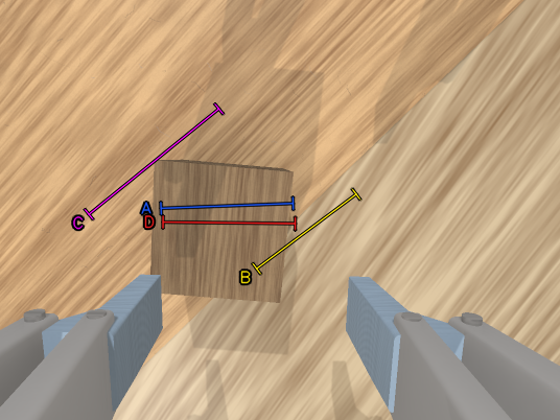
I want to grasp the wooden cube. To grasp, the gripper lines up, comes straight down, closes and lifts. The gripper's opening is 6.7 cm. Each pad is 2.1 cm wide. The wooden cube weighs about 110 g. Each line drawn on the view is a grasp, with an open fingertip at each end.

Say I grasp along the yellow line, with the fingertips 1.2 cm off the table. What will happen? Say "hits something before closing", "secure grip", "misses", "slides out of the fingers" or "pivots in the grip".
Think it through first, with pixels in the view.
Open fingertips: (256, 268) and (356, 194)
Way in: a finger hits the wooden cube at (241, 281).
Answer: hits something before closing
